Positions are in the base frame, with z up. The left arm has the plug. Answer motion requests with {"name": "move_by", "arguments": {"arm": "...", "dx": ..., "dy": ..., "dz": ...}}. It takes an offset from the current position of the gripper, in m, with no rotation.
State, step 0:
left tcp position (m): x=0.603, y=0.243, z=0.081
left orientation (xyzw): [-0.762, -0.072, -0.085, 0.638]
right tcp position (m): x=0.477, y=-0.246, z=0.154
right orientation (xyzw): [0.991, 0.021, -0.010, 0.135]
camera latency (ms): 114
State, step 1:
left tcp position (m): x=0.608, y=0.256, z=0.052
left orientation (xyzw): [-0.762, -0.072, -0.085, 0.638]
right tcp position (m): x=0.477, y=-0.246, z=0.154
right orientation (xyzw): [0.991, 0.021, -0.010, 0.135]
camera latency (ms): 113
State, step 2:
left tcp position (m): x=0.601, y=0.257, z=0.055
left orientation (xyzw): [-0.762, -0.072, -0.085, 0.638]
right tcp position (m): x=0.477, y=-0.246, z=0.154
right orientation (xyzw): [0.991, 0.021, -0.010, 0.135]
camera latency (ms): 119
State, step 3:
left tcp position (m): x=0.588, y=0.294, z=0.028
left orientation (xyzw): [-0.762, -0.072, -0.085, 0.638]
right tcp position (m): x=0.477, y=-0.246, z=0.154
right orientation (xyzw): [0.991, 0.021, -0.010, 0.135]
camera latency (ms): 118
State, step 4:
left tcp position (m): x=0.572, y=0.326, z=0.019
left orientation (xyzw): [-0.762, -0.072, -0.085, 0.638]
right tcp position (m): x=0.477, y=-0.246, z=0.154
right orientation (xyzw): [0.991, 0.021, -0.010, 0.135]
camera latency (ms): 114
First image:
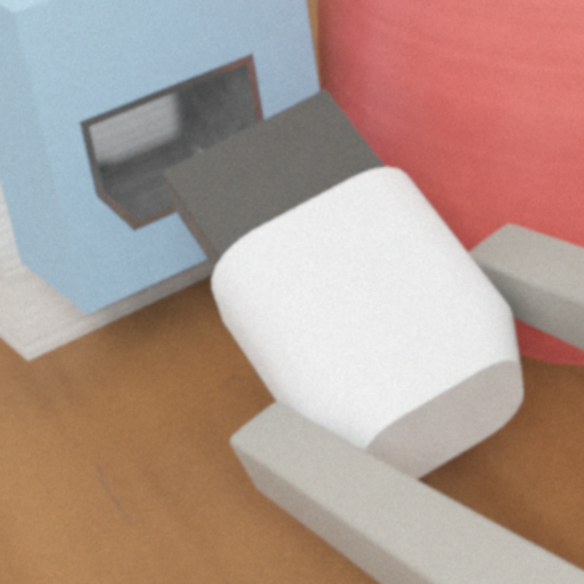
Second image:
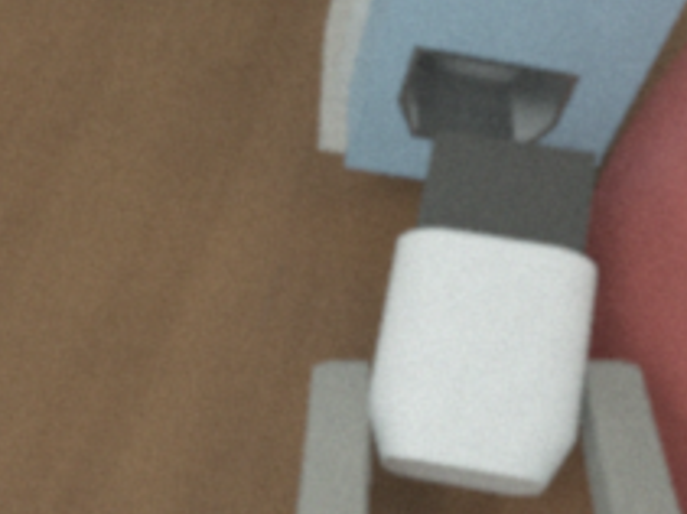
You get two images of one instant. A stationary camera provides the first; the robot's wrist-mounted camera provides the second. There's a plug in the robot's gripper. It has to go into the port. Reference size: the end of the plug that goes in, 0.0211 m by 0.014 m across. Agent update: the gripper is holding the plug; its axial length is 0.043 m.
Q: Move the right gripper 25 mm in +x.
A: {"name": "move_by", "arguments": {"arm": "right", "dx": 0.025, "dy": 0.000, "dz": 0.000}}
